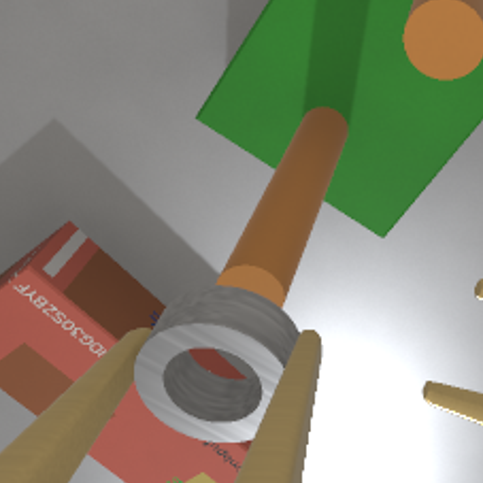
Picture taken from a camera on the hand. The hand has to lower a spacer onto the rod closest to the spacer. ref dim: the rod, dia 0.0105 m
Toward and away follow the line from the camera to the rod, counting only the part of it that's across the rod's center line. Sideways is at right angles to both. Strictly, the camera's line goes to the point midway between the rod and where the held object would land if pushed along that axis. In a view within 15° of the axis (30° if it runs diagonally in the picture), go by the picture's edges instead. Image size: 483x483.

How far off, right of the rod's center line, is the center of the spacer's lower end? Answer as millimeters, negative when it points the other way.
+0.5

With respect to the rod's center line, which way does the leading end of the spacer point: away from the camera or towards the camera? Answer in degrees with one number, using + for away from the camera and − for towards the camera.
0

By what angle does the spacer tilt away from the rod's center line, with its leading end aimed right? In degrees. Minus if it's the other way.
0

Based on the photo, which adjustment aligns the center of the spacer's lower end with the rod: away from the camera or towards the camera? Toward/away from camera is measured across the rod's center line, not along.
Towards

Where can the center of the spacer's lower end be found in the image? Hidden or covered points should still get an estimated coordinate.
(231, 344)

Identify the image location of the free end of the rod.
(250, 294)

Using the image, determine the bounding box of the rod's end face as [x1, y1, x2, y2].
[215, 265, 284, 321]

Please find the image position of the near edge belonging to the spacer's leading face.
(255, 291)

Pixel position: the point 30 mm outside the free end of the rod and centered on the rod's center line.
(183, 441)

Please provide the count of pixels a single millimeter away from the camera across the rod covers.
5.2

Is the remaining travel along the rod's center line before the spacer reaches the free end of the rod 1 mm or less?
No

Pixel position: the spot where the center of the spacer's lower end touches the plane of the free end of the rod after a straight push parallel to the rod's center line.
(251, 299)

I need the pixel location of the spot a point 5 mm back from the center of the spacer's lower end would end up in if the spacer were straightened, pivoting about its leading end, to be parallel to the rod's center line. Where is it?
(221, 367)
